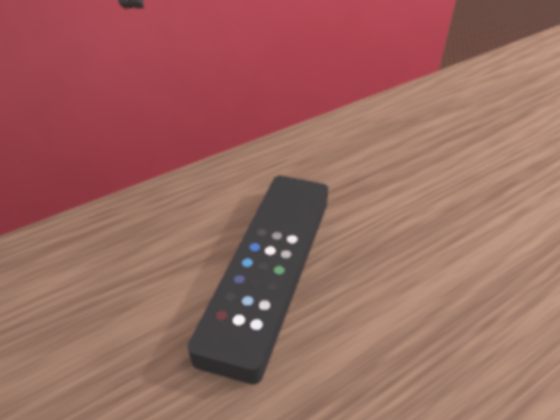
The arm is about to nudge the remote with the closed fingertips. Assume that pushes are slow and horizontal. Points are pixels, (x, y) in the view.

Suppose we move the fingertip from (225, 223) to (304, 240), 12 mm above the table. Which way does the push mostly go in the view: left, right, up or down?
right

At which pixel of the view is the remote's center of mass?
(268, 263)

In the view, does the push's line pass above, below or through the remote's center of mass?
Above it

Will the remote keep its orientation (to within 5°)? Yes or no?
No
